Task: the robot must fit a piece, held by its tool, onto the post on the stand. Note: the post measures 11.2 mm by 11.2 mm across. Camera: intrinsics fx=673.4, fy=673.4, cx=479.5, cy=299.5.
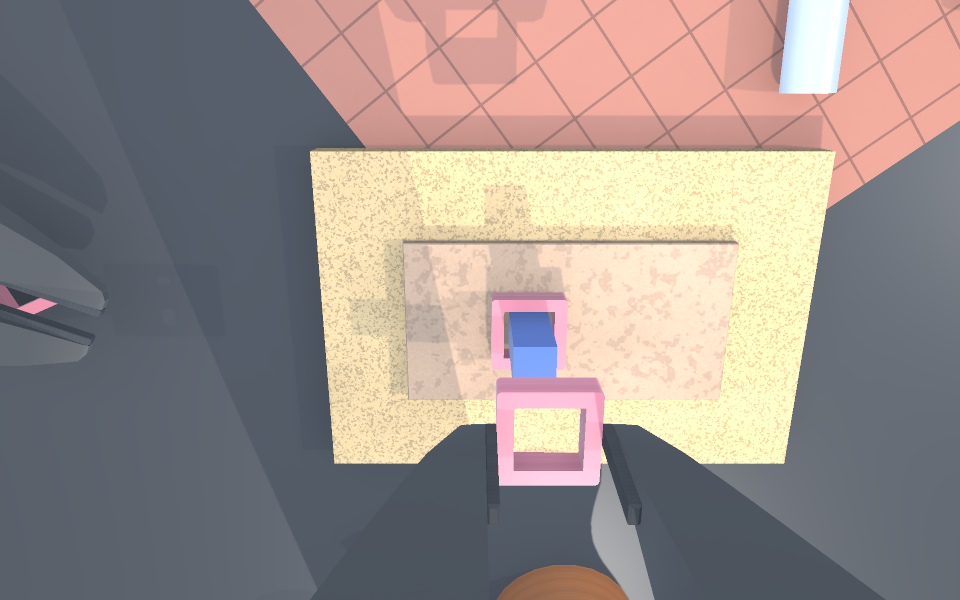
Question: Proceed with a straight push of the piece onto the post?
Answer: Yes. It's lined up and straight, so slide it straight on.
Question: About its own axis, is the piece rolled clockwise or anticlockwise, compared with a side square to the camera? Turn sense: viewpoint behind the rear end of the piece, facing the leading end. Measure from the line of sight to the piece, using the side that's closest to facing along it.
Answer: clockwise
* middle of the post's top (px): (535, 366)
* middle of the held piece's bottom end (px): (546, 422)
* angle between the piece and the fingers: 0°
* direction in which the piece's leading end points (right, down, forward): [0.00, -0.32, 0.95]
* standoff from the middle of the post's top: 30.1 mm
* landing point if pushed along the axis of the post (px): (535, 365)
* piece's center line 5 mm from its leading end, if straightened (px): (548, 434)
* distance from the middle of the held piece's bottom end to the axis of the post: 0.5 mm
